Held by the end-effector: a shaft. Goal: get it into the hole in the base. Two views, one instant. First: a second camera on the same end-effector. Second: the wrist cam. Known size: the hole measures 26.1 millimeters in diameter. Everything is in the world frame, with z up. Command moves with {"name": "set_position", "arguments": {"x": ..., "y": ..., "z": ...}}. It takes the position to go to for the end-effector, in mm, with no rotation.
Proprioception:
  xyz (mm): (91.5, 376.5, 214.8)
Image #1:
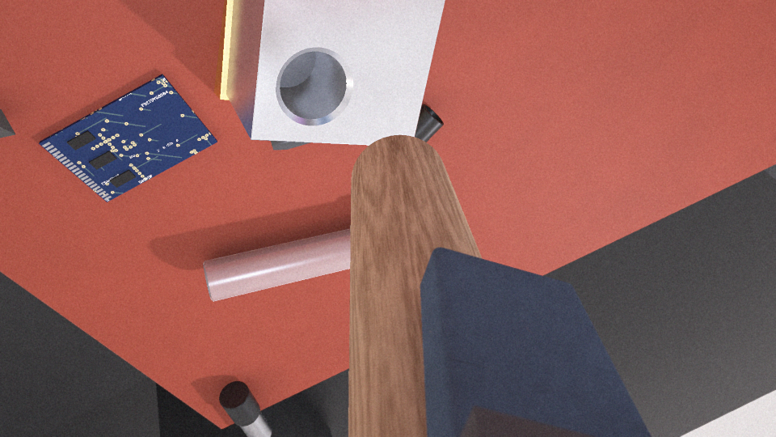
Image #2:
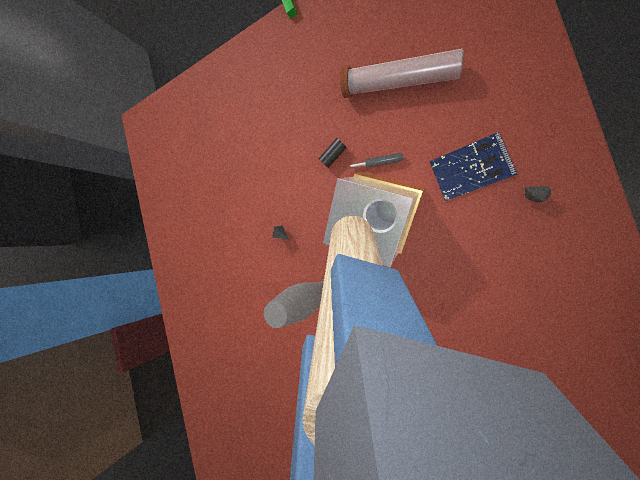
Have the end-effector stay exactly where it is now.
{"name": "set_position", "arguments": {"x": 91.5, "y": 376.5, "z": 214.8}}
